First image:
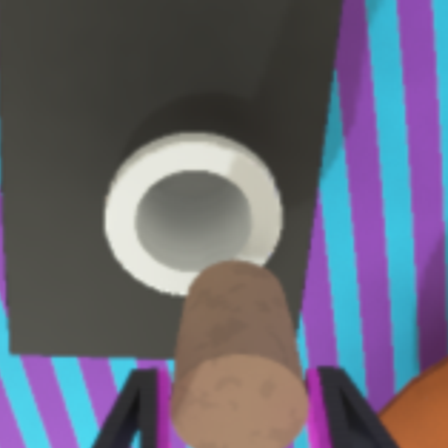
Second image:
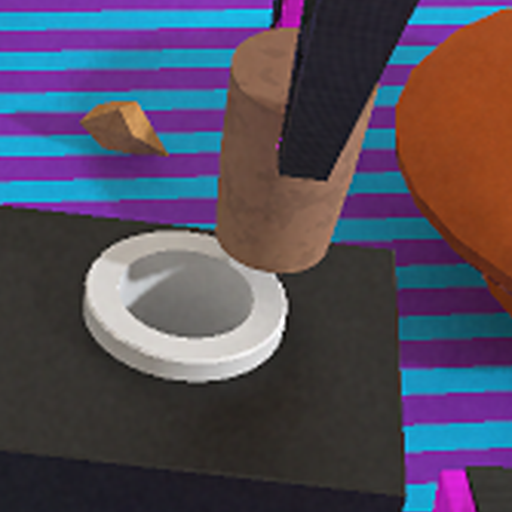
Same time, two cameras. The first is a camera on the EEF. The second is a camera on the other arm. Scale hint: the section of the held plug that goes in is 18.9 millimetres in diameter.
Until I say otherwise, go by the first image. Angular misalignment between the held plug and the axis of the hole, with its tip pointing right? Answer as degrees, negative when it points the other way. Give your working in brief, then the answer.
Tip at [234, 301]
20 mm back along its center line: [237, 374]
If it were straight, that would be at [242, 374]
The difference has a component of 4.7 px left
At about 6.68 px/mm, that's 4.7 / 6.68 = 0.7 mm
Its back end leans asin(0.7 / 20) = 2° that way, so its tip points right
Answer: 2
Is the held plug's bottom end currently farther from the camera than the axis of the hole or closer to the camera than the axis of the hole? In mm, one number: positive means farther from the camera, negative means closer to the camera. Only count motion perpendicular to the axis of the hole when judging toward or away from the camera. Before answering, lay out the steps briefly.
The first image: tip at [234, 301], hole at [193, 222]
The second image: tip at [271, 235], hole at [186, 293]
Let g be the gap along the axis, d the offset away from the first image's camera, and s the offset to the right in the first image
s ≈ 5.8 mm
In the first image it looks 13.5 mm out along the axis: 0.48 g + 0.88 d - 0.03 s = 13.5
In the second image it looks 10.1 mm out along the axis: 0.77 g + 0.13 d + 0.62 s = 10.1
Solving: g = 6.4 mm, d = 12.0 mm
Answer: 12.0
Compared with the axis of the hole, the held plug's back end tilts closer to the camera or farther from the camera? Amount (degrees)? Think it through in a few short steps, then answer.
Tip at [234, 301]
20 mm back along its center line: [237, 374]
If it were straight, that would be at [242, 374]
The difference has a component of 0.3 px closer to the camera
At about 5.27 px/mm, that's 0.3 / 5.27 = 0.1 mm
Its back end leans asin(0.1 / 20) = 0° that way
Answer: 0 degrees
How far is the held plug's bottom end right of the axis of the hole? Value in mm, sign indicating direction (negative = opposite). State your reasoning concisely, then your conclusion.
Tip at [234, 301], hole at [193, 222]
Gap along the axis ≈ 6.3 mm
Pushed straight in, it lands at [232, 281]
Its miss has a component of 34.4 px right
Scale that way ≈ 5.96 px/mm
Offset = 34.4 / 5.96 = 5.8 mm
Answer: 5.8
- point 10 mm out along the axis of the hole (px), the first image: [195, 252]
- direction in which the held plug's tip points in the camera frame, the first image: [0.00, -0.62, 0.78]
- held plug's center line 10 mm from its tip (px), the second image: [282, 181]
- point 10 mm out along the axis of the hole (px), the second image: [195, 238]
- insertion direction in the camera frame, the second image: [-0.08, 0.69, 0.72]
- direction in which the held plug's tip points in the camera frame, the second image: [-0.08, 0.67, 0.74]
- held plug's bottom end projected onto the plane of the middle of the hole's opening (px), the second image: [265, 269]
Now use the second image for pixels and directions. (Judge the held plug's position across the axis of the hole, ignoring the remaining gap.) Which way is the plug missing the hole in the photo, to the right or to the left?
It's missing it to the right.
